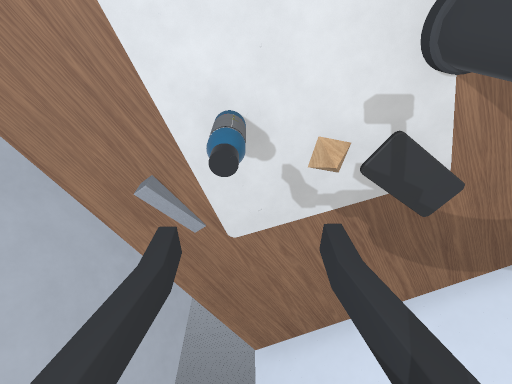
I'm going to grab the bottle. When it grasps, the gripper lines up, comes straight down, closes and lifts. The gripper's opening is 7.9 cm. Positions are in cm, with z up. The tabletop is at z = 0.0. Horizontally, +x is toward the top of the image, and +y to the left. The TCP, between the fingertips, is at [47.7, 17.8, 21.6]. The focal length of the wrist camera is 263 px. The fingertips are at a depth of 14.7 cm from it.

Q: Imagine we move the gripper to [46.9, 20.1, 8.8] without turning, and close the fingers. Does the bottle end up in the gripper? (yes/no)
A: yes

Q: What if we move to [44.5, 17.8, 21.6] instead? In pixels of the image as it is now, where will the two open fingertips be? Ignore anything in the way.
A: [187, 278] and [314, 275]

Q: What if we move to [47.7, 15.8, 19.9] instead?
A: [218, 220] and [347, 218]
